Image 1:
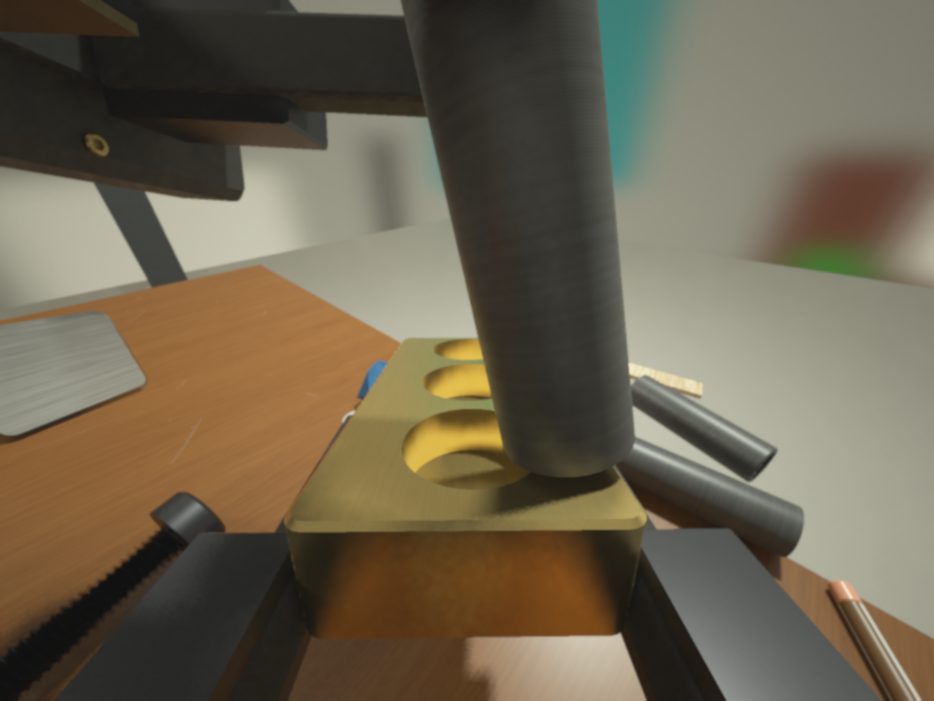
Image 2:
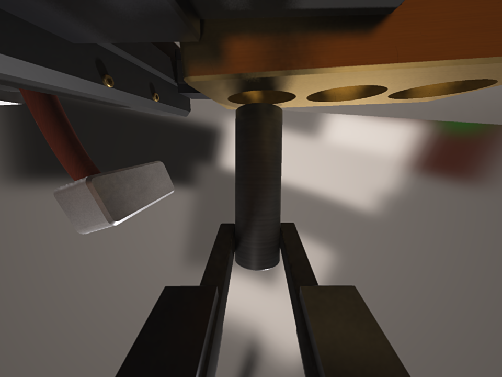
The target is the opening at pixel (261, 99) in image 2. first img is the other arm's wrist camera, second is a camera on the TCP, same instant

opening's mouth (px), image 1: (472, 441)
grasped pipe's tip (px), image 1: (564, 433)
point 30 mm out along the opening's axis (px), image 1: (472, 324)
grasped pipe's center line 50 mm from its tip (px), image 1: (529, 215)
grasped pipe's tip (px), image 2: (258, 112)
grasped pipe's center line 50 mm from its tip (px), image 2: (258, 189)
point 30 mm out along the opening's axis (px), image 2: (261, 157)
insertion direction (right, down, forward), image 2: [-0.02, -0.96, -0.28]
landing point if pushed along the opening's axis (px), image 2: (258, 106)
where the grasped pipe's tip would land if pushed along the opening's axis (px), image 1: (563, 446)

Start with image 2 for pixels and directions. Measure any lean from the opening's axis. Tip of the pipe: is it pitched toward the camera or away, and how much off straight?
Away, 13°

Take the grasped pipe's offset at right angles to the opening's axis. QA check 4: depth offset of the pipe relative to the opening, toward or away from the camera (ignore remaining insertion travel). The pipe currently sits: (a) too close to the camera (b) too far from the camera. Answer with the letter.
b

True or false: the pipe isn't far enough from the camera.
False

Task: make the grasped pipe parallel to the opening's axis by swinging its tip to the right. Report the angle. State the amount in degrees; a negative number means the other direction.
-1
